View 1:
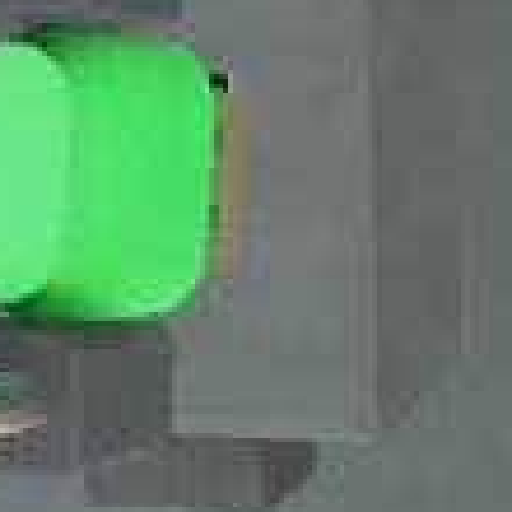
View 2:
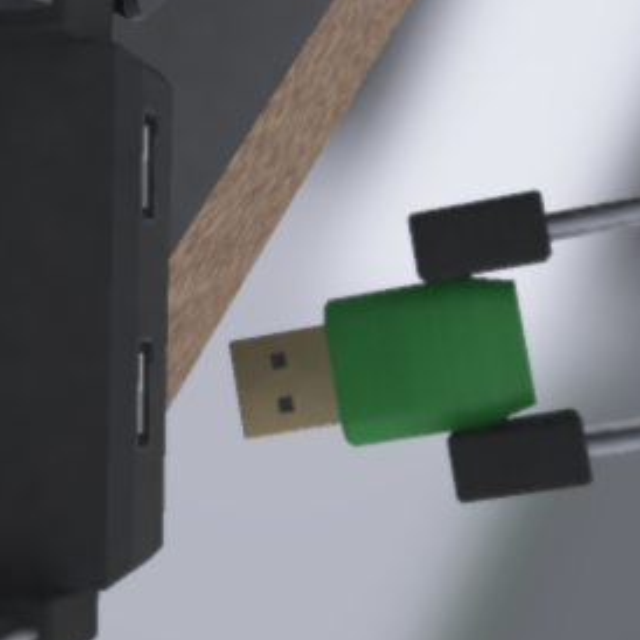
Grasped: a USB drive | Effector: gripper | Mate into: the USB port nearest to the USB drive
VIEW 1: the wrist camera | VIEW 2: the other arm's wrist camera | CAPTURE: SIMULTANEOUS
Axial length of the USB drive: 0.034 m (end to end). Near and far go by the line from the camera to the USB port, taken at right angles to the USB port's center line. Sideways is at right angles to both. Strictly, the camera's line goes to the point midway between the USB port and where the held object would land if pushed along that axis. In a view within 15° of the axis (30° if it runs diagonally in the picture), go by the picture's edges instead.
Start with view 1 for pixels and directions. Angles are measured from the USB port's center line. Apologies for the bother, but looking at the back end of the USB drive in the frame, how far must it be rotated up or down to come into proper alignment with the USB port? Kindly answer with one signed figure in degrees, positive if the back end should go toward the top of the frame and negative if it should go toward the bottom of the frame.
-10°
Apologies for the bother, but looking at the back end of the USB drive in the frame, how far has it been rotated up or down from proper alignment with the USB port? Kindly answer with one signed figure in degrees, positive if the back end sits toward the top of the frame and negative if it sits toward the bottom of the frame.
+10°
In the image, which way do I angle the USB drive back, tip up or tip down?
Tip up
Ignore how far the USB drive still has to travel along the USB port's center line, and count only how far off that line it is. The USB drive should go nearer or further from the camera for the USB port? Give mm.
Further, 4.4 mm.
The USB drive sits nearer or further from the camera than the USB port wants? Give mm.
Nearer, 4.4 mm.
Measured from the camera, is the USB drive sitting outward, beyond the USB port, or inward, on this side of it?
Inward
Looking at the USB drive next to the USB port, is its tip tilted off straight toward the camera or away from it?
Its tip is tilted off away from the camera.
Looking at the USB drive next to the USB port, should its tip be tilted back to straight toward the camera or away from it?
Its tip should be tilted back toward the camera.
